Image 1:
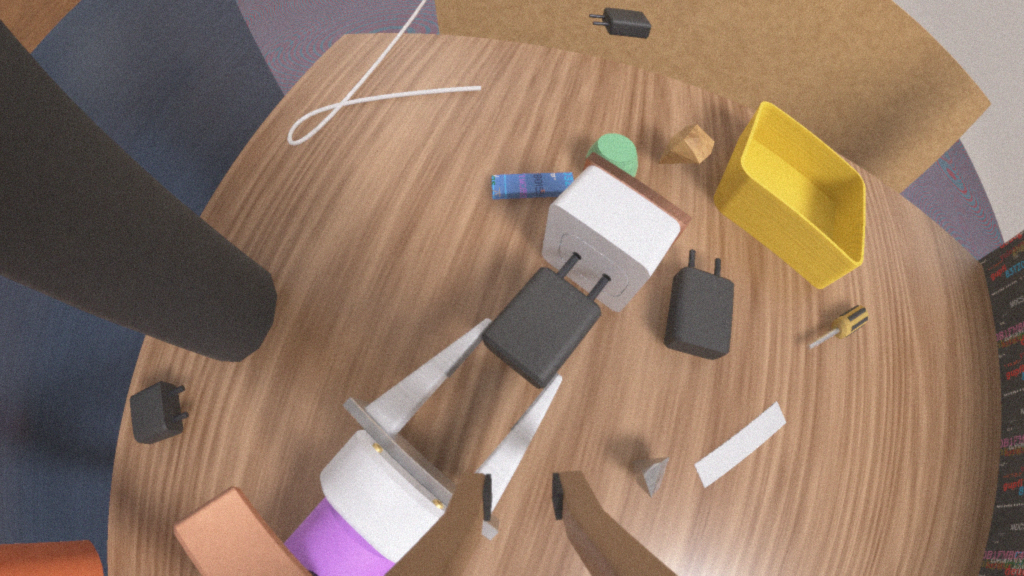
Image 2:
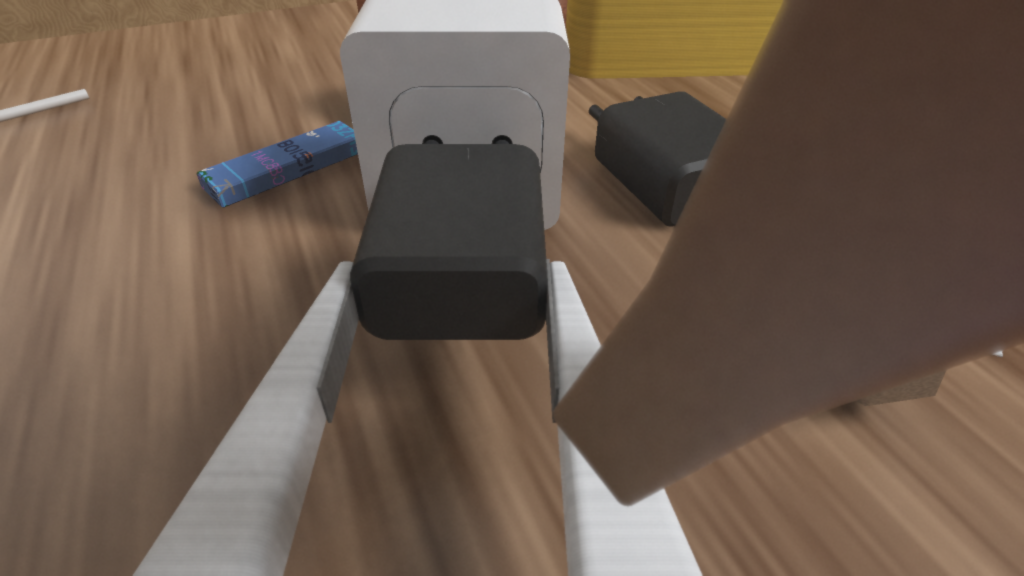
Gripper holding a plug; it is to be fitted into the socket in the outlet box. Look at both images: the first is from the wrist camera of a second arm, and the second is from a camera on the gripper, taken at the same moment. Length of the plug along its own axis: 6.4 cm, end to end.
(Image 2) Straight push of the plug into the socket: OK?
Yes. It's lined up and straight, so guide it straight in.
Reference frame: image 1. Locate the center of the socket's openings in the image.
(591, 266)
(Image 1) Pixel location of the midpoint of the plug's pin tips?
(590, 268)
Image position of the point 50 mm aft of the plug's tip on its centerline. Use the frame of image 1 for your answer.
(529, 342)
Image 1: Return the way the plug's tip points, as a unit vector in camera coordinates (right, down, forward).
[0.64, -0.72, 0.29]
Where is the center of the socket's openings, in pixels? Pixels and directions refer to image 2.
(467, 144)
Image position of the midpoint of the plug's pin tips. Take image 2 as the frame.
(467, 146)
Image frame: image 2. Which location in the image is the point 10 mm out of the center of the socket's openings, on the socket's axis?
(465, 163)
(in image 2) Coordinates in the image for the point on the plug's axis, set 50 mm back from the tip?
(454, 262)
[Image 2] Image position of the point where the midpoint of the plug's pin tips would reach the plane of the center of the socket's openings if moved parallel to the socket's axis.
(467, 143)
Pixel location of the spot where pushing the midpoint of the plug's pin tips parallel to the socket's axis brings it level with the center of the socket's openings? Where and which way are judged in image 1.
(591, 266)
